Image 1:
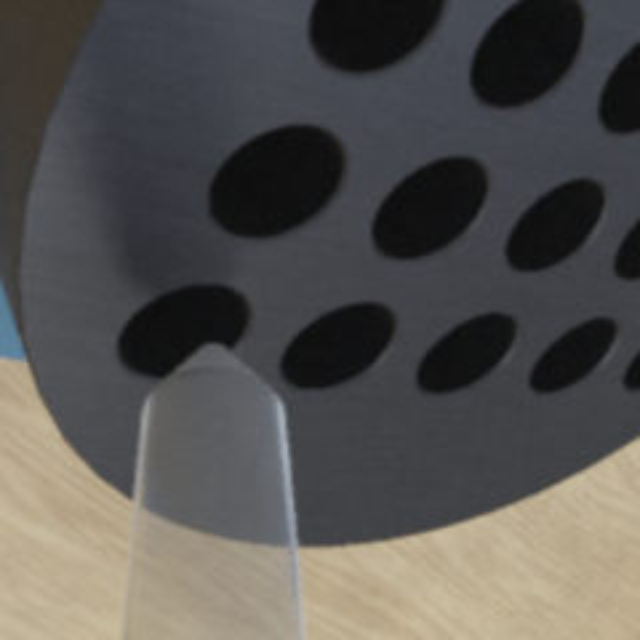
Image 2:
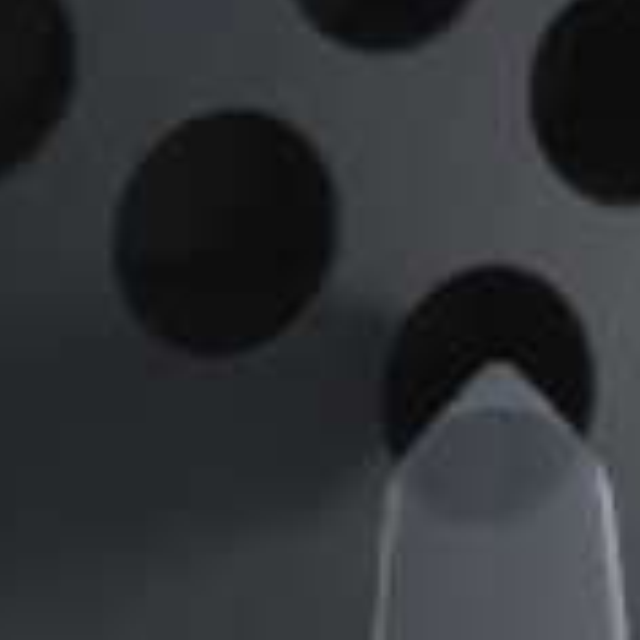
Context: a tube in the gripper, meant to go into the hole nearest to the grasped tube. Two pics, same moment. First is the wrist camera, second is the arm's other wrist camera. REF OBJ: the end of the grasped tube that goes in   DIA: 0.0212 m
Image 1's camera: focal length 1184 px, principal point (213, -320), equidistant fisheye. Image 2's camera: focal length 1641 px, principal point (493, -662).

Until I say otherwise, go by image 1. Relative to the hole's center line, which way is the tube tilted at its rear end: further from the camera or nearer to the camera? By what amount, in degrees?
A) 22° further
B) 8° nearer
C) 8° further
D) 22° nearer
D
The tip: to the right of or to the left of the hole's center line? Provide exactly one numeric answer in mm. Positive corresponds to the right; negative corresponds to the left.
2.4
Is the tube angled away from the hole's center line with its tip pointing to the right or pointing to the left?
Right
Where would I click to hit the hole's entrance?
(186, 335)
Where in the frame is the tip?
(213, 356)
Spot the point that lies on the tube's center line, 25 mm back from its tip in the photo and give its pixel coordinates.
(213, 444)
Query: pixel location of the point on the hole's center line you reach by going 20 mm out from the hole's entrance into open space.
(228, 419)
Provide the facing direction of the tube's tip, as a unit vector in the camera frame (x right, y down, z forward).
[0.00, 0.00, 1.00]
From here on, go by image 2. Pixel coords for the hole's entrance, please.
(490, 392)
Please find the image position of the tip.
(499, 388)
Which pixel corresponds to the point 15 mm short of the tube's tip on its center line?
(499, 490)
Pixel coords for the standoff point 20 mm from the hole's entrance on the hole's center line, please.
(551, 447)
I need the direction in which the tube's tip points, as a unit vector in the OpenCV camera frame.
[0.00, 0.00, 1.00]
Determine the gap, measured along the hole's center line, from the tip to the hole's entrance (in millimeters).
7.4 mm
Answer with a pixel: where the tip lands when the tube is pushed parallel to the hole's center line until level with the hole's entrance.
(478, 370)
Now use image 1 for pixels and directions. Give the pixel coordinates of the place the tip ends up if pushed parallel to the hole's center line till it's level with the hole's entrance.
(197, 327)
